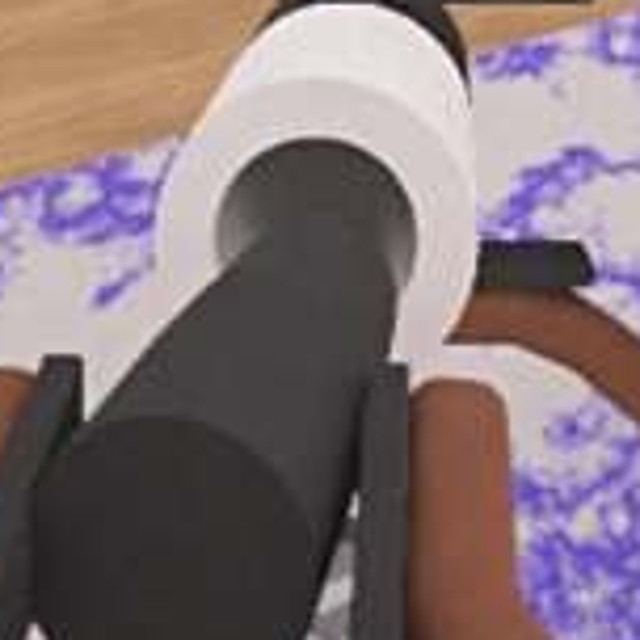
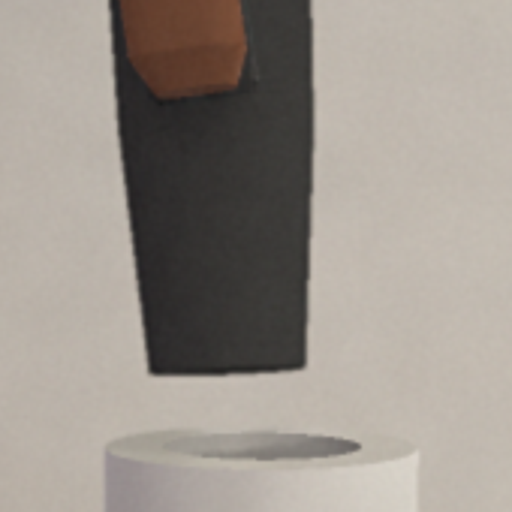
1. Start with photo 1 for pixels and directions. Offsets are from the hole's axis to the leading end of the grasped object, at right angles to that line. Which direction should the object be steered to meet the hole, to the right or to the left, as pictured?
It should be steered to the left.
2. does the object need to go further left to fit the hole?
yes
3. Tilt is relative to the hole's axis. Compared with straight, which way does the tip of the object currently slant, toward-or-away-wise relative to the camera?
Toward the camera
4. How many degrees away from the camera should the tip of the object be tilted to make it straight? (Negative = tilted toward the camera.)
6°
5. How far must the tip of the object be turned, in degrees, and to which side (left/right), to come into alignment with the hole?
6 degrees, left
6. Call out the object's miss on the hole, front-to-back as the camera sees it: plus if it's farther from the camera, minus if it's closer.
+2.2 mm
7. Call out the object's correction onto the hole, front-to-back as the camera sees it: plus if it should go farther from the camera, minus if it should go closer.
-2.2 mm
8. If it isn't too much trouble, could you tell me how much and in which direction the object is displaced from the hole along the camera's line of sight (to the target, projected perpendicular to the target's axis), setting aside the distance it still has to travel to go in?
2.2 mm away from the camera
